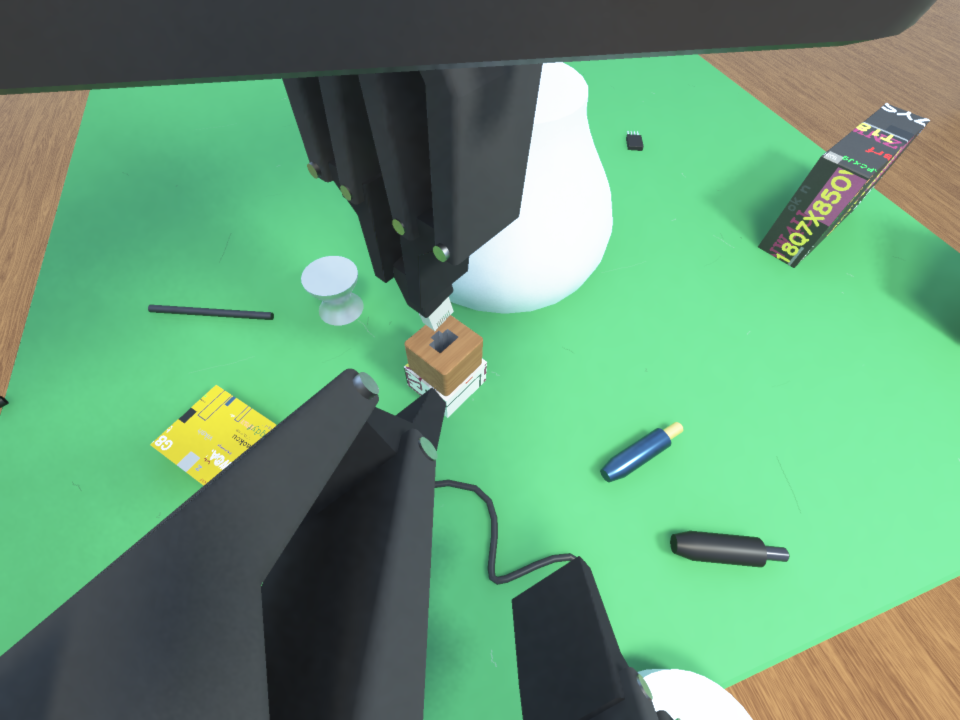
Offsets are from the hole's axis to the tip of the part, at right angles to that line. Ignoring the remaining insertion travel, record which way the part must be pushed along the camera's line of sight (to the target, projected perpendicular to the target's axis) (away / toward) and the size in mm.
Toward, 2 mm
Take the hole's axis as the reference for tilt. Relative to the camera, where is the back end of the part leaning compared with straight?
Toward the camera
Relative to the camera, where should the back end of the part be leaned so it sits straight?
Away from the camera
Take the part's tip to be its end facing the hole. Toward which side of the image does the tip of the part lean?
Right
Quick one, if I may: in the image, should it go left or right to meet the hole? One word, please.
right
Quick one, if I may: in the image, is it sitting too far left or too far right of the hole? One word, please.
left
